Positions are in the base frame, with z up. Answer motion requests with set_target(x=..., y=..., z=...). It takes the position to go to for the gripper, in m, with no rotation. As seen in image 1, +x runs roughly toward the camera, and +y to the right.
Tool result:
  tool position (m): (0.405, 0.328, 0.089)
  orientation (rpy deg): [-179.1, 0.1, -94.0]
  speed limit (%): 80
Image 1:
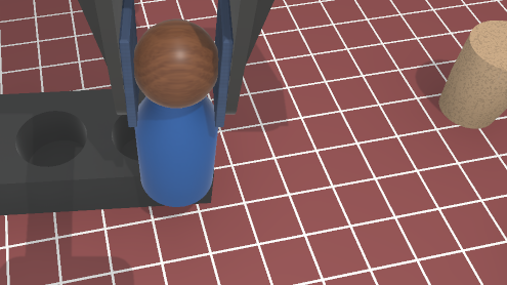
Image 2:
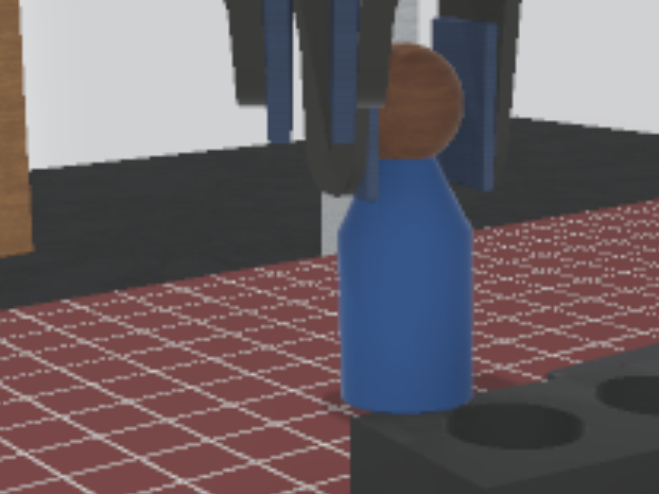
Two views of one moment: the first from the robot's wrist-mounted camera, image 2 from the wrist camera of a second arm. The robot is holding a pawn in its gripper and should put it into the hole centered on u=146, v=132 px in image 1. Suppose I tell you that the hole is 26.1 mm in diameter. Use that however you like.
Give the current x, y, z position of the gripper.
(0.405, 0.328, 0.089)
